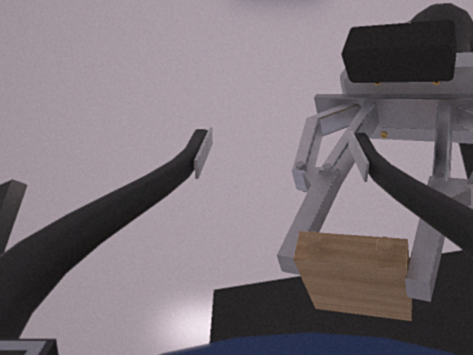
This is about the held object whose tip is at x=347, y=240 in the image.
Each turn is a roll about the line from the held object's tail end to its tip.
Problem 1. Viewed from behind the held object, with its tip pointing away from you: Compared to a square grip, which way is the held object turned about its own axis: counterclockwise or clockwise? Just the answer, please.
Clockwise
